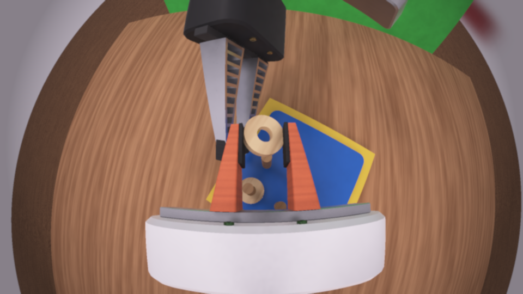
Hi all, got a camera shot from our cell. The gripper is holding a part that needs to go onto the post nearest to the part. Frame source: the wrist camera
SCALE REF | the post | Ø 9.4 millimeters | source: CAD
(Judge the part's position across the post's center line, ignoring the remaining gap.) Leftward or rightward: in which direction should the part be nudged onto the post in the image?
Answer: Rightward
